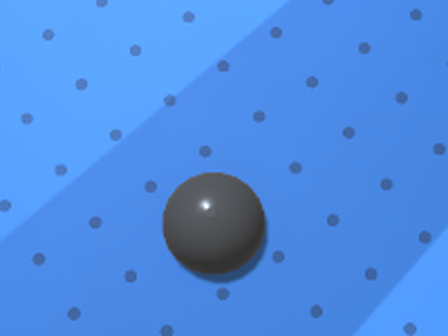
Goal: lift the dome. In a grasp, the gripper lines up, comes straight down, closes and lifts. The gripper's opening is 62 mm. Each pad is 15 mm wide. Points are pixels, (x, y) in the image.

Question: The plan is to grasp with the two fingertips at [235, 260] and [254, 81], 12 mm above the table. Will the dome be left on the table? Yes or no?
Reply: Yes
